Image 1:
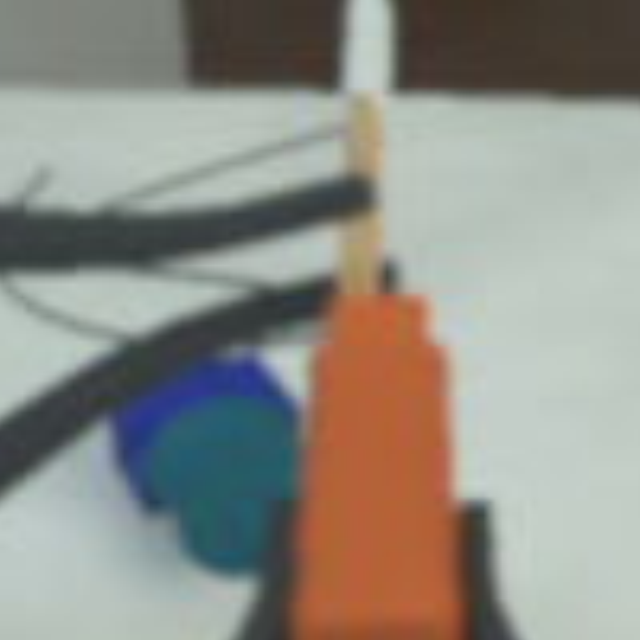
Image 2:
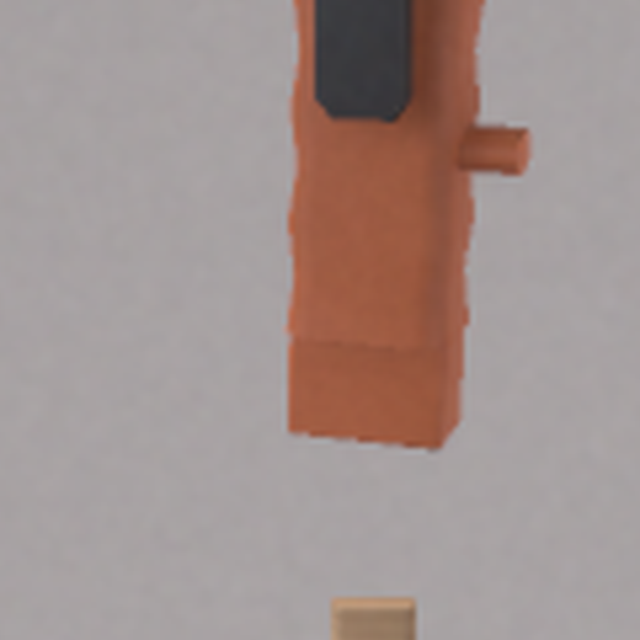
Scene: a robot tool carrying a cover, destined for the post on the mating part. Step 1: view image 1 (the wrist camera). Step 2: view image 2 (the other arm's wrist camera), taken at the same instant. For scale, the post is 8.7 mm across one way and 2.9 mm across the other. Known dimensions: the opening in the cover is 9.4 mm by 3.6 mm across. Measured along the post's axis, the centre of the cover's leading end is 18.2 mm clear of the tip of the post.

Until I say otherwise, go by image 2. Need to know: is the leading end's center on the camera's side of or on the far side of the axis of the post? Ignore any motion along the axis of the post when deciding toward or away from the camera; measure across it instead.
far side
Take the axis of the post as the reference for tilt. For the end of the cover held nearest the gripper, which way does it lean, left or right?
right
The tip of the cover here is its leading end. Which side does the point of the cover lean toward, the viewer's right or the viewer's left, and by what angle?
The viewer's left, 2°
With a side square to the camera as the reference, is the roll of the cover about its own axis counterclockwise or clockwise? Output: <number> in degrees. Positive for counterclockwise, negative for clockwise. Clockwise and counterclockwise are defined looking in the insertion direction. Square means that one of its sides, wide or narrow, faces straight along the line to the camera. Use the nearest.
-13
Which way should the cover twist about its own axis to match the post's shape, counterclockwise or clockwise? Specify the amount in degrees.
14 deg counterclockwise
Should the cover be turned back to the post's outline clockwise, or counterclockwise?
counterclockwise
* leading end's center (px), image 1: (380, 363)
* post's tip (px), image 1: (357, 300)
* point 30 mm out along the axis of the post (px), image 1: (352, 418)
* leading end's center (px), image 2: (375, 427)
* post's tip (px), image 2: (373, 601)
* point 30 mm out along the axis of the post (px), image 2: (373, 322)
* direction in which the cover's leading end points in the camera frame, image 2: [-0.03, 0.88, 0.48]
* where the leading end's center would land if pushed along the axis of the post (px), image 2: (375, 591)
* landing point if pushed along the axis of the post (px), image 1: (381, 295)
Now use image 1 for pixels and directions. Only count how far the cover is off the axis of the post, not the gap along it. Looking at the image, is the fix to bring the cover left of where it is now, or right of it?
The fix is to bring it left.
